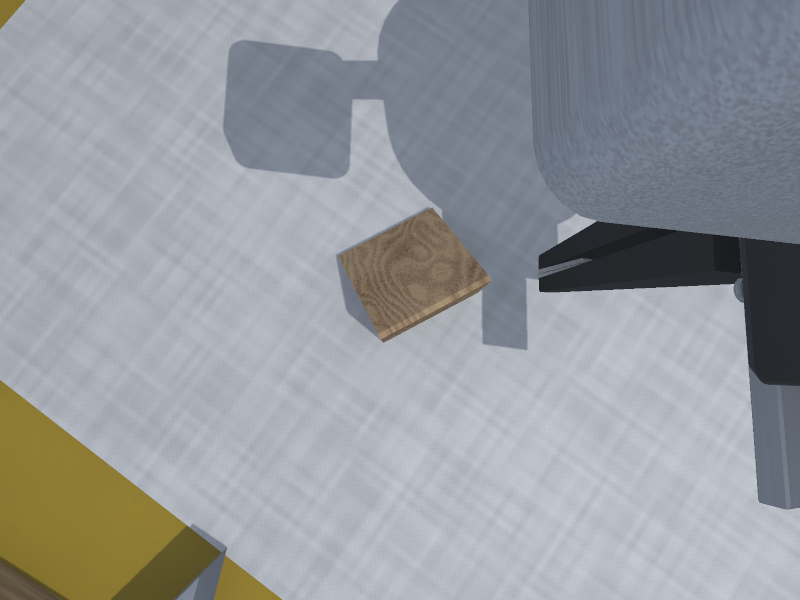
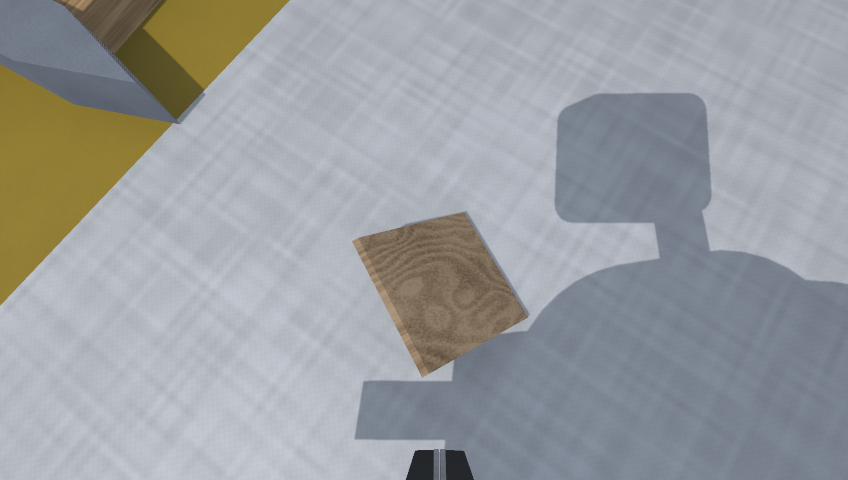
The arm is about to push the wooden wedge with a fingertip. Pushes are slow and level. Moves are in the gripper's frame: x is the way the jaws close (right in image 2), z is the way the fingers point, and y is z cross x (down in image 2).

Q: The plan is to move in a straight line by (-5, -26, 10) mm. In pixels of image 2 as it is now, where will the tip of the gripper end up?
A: (420, 351)

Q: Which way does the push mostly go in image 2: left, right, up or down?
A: up

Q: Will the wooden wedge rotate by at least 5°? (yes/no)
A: yes

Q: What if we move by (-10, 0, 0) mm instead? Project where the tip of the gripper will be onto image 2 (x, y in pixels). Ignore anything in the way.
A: (401, 455)

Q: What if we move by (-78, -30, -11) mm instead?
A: (121, 364)
